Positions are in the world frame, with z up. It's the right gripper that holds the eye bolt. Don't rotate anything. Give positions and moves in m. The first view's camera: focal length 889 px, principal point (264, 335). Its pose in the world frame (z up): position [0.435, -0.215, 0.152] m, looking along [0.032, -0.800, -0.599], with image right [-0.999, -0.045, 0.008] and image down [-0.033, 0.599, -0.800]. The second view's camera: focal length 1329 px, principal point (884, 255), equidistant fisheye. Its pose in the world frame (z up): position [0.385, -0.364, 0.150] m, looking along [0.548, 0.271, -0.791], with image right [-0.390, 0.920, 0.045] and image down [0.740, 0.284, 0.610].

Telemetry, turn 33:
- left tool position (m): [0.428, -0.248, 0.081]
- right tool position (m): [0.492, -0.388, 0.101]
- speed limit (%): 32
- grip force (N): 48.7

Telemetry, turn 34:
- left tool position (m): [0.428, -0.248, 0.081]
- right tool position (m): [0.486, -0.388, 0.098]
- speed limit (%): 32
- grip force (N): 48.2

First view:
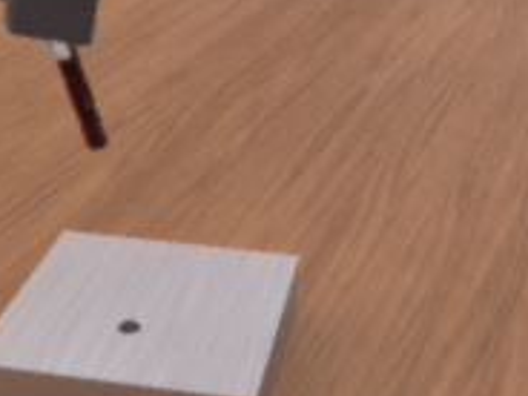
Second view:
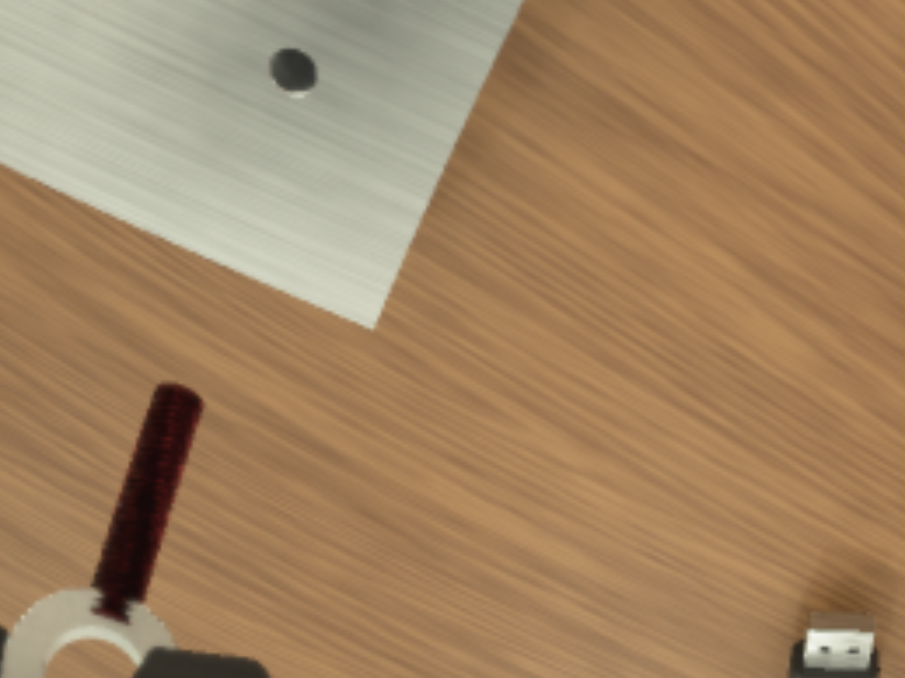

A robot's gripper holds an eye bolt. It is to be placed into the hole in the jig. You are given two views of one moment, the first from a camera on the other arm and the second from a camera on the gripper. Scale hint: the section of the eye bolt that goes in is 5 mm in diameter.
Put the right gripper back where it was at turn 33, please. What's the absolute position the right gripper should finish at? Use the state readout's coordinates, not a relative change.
[0.492, -0.388, 0.101]
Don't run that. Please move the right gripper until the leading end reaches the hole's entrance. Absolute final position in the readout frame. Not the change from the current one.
[0.485, -0.394, 0.046]
